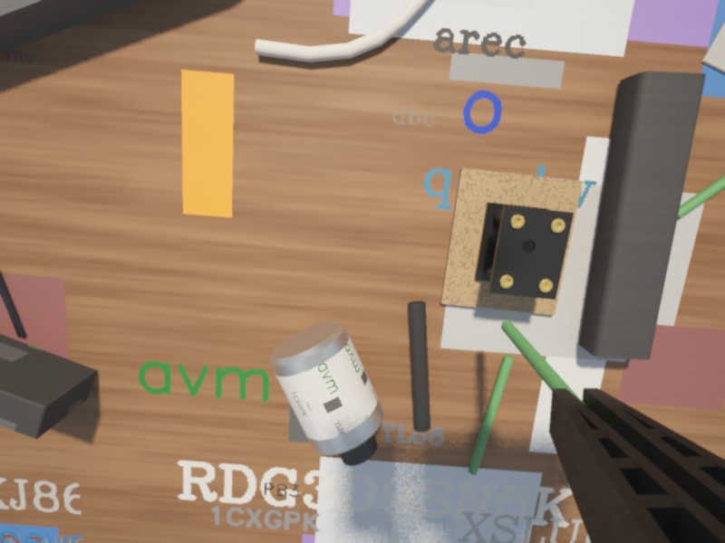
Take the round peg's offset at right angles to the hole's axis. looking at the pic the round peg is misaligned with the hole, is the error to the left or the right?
to the left
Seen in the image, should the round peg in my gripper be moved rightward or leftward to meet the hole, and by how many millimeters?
Rightward, 10.5 mm
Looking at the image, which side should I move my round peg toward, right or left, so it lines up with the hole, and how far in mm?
Right, 10.5 mm
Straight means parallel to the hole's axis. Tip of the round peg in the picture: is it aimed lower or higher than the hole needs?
higher
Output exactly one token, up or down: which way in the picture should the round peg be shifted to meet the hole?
up
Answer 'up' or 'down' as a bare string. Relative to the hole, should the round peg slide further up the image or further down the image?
up
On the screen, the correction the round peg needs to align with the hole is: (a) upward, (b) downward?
(a) upward
